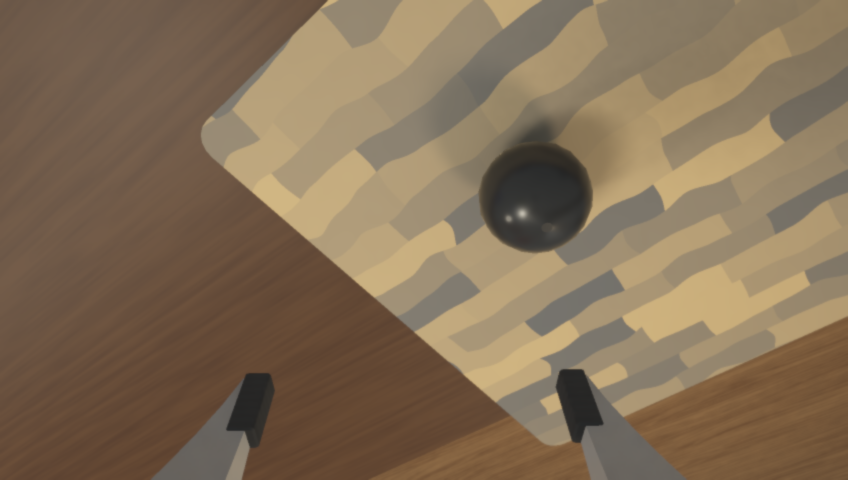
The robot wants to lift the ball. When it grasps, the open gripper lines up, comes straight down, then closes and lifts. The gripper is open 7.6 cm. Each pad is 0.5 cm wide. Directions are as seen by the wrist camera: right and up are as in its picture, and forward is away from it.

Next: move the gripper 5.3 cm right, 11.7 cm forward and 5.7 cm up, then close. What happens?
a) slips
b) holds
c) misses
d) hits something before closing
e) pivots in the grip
b
